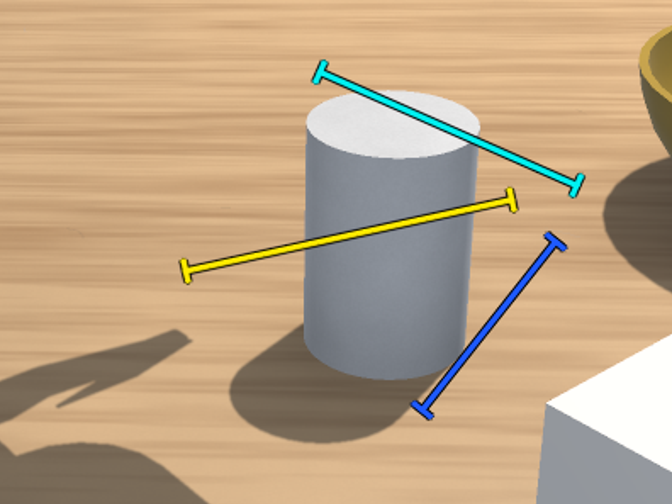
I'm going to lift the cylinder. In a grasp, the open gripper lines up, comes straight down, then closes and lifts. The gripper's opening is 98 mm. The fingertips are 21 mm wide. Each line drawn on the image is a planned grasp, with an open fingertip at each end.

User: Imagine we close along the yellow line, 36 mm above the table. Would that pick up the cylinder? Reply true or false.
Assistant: true
